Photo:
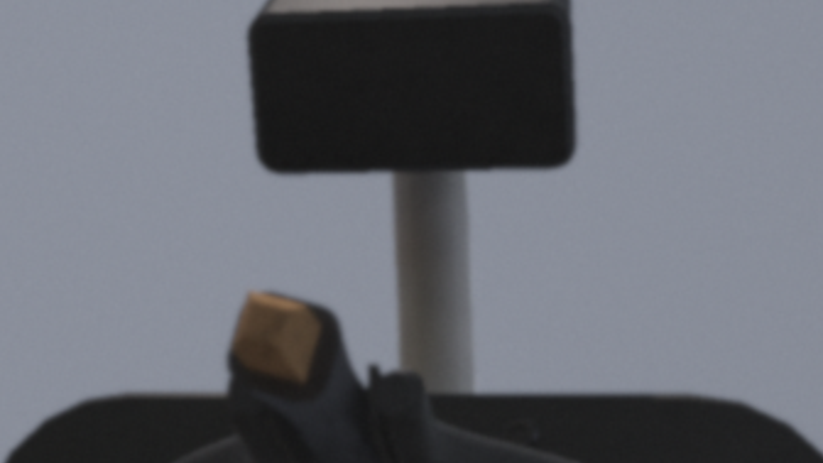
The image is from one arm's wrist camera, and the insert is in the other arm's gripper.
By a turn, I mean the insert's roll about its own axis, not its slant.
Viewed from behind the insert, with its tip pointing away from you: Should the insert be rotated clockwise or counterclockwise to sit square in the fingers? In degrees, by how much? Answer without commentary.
Clockwise, 16°
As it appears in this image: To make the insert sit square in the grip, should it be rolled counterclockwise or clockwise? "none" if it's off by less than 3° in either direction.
Counterclockwise
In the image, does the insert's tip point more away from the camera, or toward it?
Toward
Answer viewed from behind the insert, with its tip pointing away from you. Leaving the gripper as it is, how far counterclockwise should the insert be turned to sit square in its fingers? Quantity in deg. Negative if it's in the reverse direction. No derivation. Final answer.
-16
